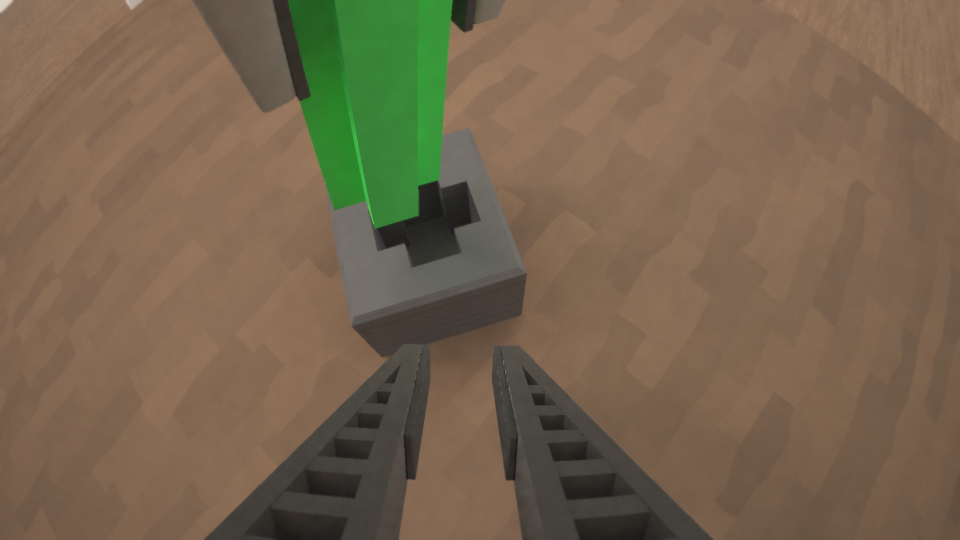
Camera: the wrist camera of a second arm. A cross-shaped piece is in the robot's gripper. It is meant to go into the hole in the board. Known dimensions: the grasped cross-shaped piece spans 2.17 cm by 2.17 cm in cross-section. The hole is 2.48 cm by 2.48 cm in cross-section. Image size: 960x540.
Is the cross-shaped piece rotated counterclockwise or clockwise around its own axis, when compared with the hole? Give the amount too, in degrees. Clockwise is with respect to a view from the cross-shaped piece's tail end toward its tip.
counterclockwise, 4°

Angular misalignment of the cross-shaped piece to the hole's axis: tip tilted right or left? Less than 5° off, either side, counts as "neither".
left

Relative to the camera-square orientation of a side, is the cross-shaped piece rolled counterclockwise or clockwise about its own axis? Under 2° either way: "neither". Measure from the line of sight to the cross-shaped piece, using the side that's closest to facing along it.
counterclockwise
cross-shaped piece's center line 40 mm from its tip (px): (363, 16)
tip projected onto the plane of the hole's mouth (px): (398, 222)
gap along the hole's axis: 1.85 cm

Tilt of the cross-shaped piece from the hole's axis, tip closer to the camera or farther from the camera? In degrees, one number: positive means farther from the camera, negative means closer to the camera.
5

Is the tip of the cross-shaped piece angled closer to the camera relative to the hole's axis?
no
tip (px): (381, 176)
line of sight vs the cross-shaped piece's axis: 34°
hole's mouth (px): (423, 215)
